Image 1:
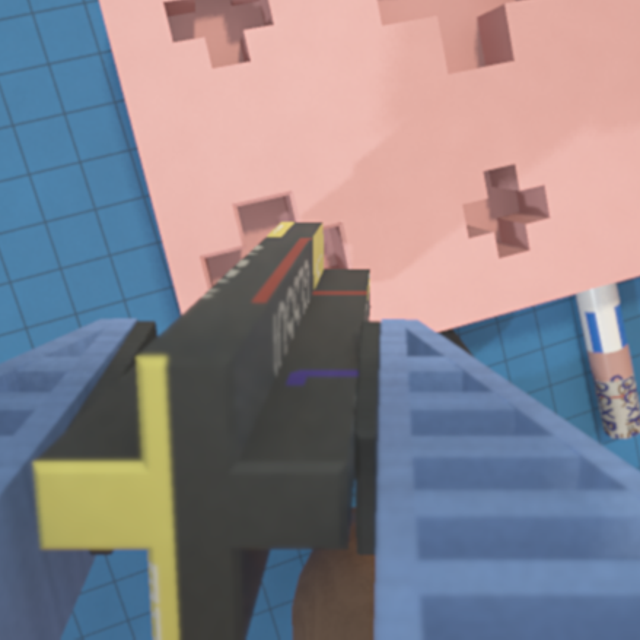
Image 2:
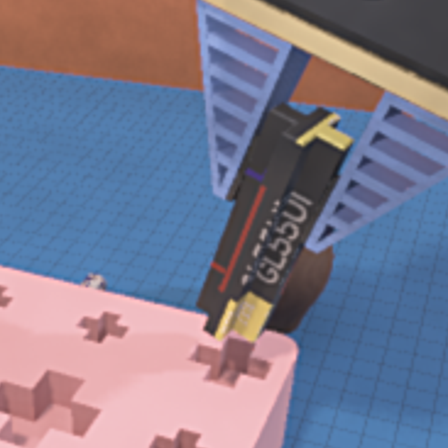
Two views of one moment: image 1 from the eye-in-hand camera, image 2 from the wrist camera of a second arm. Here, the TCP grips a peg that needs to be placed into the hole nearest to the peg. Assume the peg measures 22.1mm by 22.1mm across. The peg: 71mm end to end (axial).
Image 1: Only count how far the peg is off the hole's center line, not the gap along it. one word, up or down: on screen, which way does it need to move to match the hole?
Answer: up

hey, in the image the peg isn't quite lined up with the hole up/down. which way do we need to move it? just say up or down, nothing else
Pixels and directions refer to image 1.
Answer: up

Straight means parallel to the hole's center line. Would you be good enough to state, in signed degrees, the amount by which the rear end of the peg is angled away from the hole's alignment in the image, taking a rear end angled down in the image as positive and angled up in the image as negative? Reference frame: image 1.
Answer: +2°

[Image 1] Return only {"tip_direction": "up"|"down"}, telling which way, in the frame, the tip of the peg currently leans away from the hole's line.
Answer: {"tip_direction": "up"}

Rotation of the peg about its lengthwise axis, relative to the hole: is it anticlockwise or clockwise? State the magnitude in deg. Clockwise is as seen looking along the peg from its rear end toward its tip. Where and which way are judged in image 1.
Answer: 12° clockwise

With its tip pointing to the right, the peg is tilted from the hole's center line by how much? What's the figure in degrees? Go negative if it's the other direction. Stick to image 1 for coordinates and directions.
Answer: 14

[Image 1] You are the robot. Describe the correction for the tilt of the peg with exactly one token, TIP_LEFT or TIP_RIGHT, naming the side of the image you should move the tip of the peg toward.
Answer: TIP_LEFT

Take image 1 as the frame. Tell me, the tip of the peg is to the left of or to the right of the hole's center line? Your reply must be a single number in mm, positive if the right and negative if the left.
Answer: 2.7

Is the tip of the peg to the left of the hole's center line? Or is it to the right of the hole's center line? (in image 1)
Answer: Right
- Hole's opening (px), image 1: (279, 267)
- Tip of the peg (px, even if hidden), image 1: (304, 287)
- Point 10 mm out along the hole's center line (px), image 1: (285, 276)
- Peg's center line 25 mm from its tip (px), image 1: (283, 328)
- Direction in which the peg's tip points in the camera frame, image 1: [0.00, -0.16, 0.99]
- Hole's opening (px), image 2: (230, 359)
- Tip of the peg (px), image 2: (228, 320)
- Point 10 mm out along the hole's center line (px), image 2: (232, 335)
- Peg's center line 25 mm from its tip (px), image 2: (254, 260)
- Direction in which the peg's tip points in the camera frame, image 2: [-0.17, 0.67, 0.72]
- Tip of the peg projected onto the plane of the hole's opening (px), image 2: (225, 355)
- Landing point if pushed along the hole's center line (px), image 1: (294, 273)

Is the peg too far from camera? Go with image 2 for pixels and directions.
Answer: Yes

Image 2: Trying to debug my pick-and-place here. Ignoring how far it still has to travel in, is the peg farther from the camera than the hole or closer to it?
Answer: Farther

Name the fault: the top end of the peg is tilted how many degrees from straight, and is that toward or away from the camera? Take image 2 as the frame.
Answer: 5 degrees toward the camera

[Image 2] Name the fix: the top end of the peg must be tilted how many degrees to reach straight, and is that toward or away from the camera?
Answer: 5 degrees away from the camera

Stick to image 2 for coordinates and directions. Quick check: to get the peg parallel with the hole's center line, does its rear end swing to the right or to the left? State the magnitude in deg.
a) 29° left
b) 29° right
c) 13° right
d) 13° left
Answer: d

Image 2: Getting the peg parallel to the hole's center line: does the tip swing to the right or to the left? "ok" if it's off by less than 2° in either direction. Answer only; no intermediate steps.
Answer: Right
